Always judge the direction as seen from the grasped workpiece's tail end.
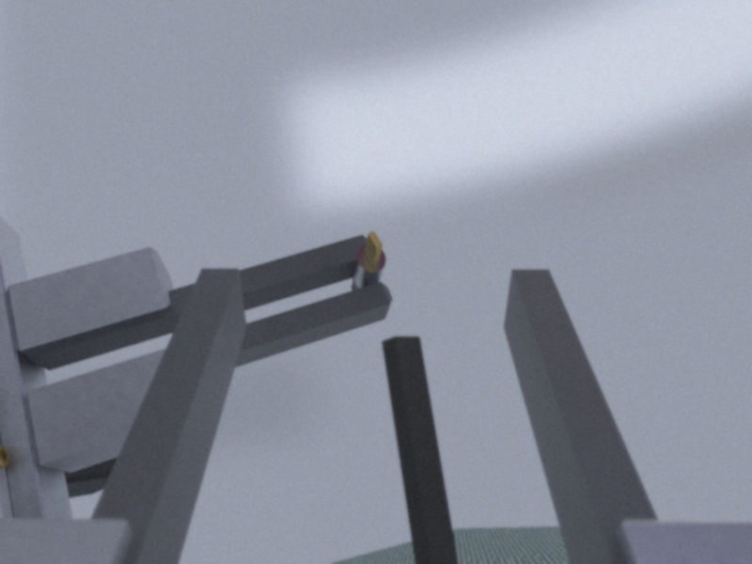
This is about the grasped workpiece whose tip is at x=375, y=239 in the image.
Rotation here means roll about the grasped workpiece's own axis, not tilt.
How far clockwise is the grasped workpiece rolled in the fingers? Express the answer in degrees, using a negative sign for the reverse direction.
+9
